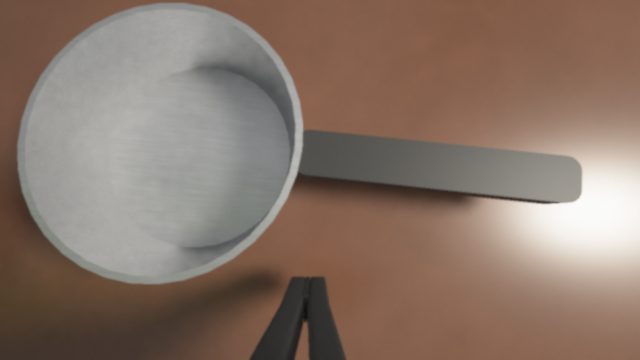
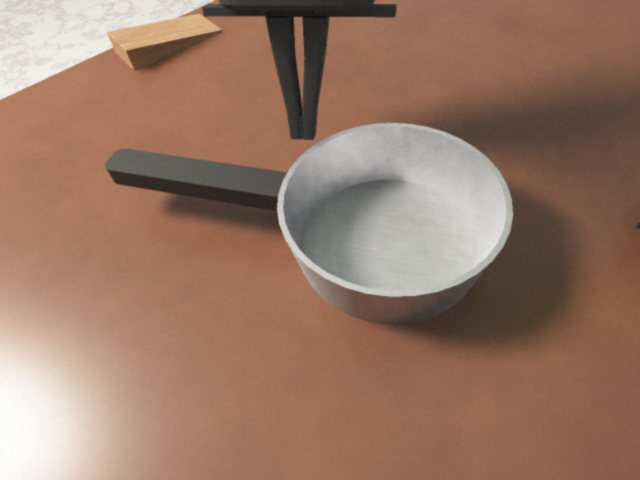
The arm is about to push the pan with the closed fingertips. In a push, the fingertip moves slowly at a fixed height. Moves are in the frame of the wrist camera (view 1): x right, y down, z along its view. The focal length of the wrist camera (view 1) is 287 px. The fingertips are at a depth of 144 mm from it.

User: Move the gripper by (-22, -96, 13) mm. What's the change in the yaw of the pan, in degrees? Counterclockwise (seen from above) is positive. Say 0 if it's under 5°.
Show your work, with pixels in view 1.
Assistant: The push goes from (308, 288) to (269, 103).
In view 1, it goes mostly up.
The center of mass is at (206, 150). Projected to the push's height, it's at (199, 147).
The push's line passes right of the center of mass.
Pushing up, right of the center of mass, turns it counterclockwise.
Answer: 33

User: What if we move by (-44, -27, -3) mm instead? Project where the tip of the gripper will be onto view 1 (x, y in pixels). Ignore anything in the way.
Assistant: (218, 236)

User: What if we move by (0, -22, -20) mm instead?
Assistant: (307, 255)
